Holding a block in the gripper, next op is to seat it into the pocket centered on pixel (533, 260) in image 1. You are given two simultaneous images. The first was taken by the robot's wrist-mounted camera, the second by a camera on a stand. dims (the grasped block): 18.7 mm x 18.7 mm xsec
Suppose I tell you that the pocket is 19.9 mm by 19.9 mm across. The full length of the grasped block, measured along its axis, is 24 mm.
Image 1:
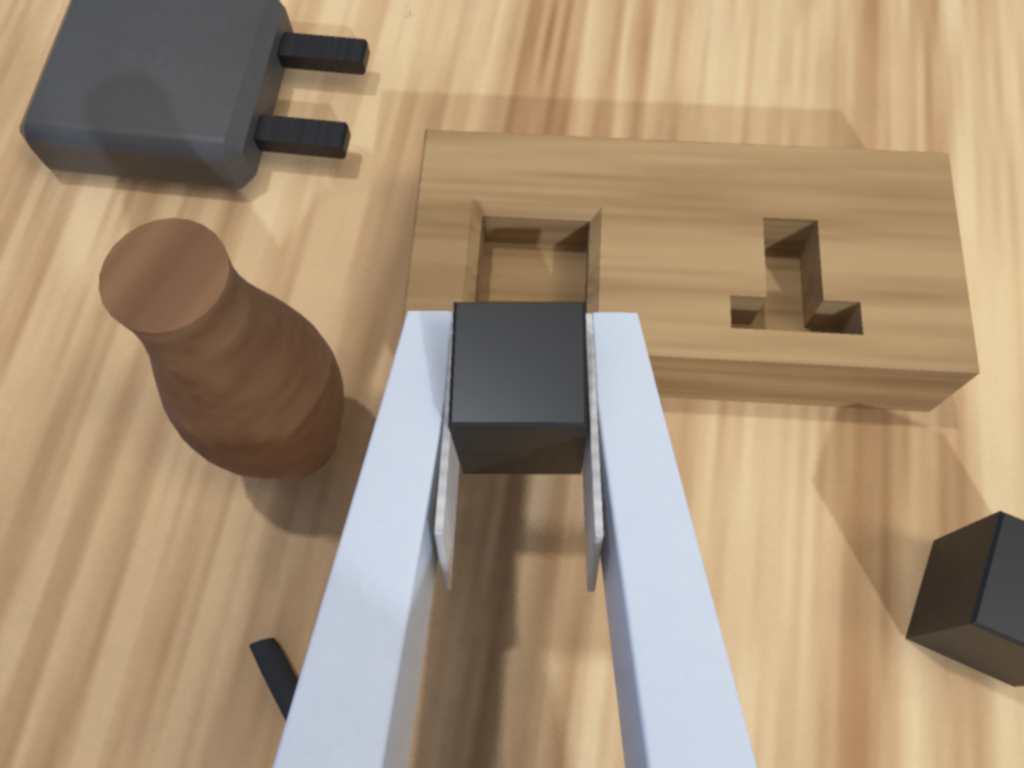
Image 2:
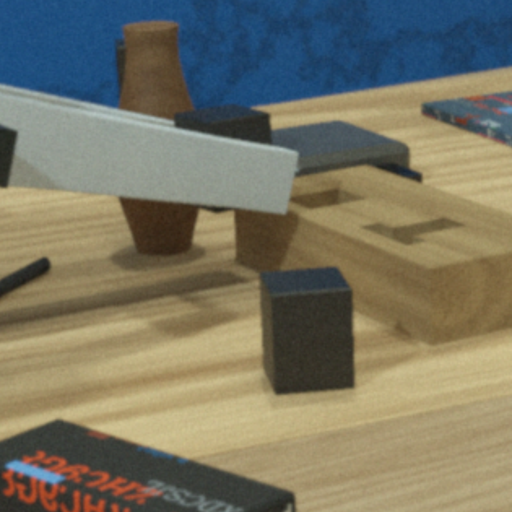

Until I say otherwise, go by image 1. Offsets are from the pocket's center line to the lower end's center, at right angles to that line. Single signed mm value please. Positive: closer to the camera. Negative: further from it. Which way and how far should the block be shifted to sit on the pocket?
-30.8
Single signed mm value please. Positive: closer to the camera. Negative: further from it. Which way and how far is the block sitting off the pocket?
30.8
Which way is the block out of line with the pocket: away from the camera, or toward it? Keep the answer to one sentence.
It is out of line toward the camera.
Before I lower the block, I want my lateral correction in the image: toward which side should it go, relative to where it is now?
The right.
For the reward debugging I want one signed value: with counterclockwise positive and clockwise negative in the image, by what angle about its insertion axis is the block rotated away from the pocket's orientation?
3°
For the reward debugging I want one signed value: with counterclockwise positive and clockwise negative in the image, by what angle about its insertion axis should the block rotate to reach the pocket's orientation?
-3°
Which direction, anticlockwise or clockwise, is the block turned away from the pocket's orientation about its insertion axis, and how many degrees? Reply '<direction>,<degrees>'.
anticlockwise,3
